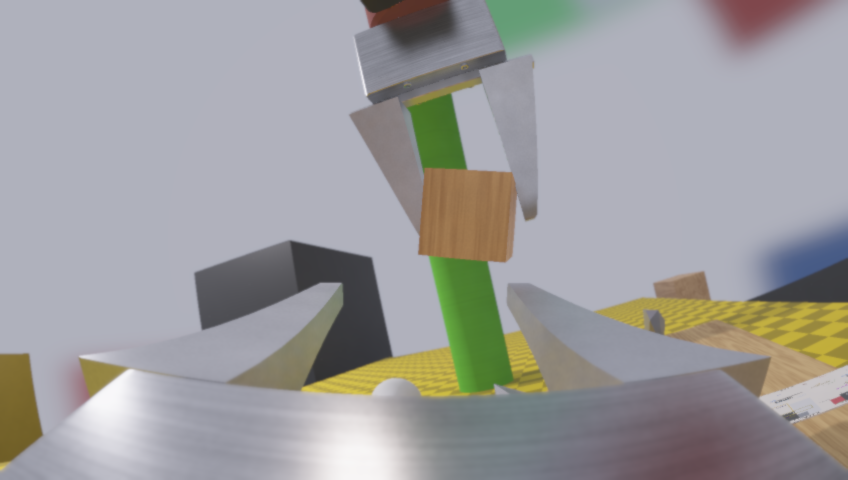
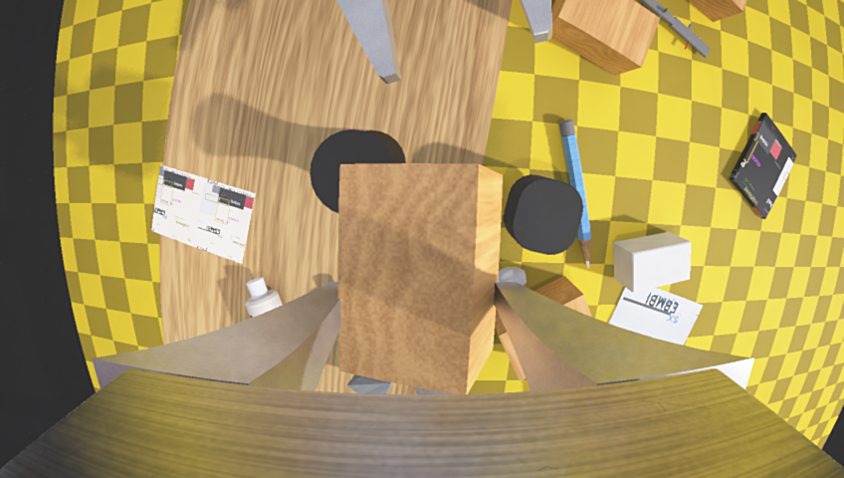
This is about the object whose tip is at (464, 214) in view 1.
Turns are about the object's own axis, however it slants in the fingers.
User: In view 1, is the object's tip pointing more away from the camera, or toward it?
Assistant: toward
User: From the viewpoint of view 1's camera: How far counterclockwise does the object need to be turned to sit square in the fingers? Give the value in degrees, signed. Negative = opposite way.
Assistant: +19.7
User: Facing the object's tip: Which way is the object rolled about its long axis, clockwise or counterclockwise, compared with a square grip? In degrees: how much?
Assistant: clockwise, 19.7°
